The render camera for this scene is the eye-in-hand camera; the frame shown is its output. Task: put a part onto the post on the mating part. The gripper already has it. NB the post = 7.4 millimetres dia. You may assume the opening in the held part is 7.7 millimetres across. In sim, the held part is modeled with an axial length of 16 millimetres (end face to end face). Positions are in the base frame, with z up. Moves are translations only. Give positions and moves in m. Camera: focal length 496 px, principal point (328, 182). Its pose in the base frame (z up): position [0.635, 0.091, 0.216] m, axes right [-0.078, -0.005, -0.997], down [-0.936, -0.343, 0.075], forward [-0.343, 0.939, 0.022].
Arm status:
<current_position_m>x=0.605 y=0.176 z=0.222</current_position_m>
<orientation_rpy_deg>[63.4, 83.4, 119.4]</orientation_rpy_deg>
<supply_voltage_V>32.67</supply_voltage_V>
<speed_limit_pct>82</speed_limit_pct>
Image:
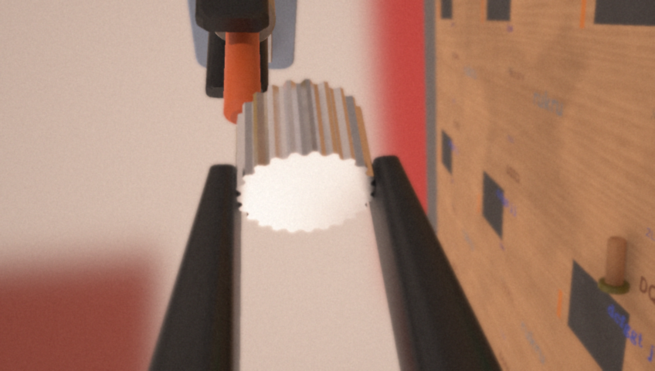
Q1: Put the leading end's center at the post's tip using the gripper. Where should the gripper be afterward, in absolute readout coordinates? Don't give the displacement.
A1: x=0.607 y=0.177 z=0.233
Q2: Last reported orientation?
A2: [63.4, 83.4, 119.4]
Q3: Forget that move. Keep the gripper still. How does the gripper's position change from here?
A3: x=0.000 y=0.000 z=0.000
